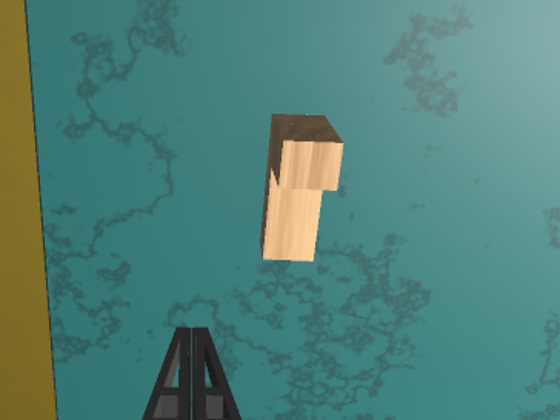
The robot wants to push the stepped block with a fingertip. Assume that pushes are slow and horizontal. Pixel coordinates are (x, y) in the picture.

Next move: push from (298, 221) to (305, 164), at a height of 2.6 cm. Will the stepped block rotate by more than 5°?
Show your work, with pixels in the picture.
In the picture, it goes mostly up.
The center of mass is at (297, 178). Projected to the push's height, it's at (301, 188).
The push's line passes through the center of mass.
Pushing up, through the center of mass, slides it with almost no turn.
Answer: No.
